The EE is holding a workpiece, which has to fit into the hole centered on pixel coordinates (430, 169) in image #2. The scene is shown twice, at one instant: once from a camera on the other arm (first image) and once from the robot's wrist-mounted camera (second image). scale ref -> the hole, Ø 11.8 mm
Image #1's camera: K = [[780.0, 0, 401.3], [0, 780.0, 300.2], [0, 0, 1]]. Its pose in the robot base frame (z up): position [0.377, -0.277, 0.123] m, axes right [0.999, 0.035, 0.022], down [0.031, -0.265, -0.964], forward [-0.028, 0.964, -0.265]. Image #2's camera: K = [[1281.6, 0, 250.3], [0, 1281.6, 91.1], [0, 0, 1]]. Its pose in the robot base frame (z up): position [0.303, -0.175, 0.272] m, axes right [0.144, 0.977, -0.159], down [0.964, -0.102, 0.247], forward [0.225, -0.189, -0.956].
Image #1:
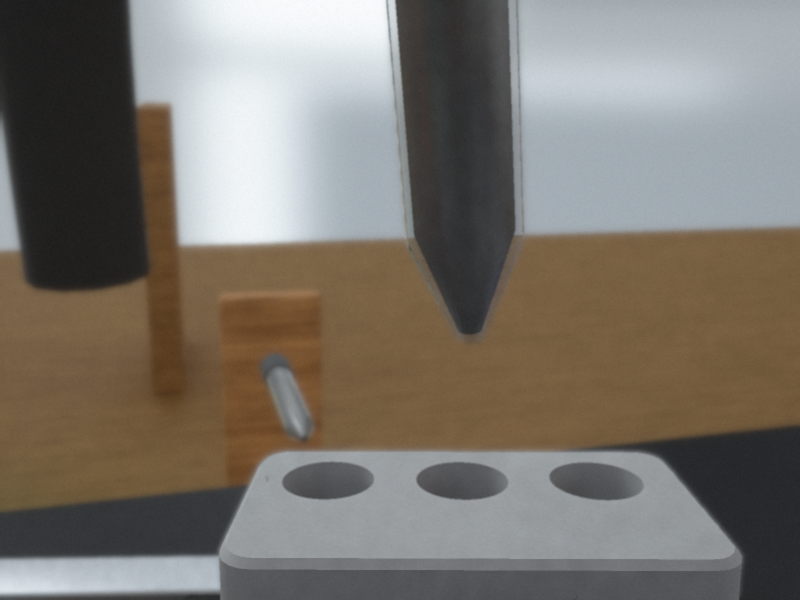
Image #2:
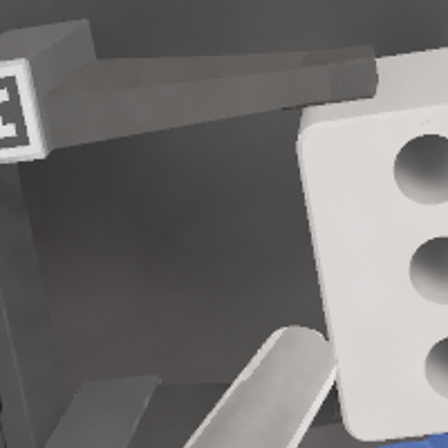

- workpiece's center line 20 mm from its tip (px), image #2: (279, 391)

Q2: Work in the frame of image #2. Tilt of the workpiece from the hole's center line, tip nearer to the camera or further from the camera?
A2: further

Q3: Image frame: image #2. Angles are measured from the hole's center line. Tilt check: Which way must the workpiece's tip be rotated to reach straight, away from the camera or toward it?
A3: The tip must be rotated 4° toward the camera.

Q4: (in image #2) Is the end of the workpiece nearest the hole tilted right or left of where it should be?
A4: right

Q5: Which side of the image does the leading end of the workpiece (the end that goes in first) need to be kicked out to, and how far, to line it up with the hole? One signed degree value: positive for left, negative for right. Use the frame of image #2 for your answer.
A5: 11°
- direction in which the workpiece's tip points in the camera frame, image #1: [0.08, 0.93, 0.36]
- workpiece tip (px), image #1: (470, 337)
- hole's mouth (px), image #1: (328, 479)
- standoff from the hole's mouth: 23.7 mm

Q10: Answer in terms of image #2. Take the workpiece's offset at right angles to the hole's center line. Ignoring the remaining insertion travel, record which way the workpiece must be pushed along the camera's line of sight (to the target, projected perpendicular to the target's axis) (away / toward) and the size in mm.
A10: Toward, 18.4 mm

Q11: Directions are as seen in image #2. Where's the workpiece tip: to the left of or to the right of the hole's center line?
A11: left

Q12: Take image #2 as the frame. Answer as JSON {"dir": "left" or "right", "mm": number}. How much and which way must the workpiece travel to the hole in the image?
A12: {"dir": "right", "mm": 18.6}
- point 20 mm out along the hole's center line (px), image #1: (325, 327)
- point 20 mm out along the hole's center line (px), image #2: (438, 207)
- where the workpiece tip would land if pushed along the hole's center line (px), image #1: (466, 562)
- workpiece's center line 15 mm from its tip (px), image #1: (461, 185)
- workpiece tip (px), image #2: (314, 339)
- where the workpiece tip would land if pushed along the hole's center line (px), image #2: (319, 281)
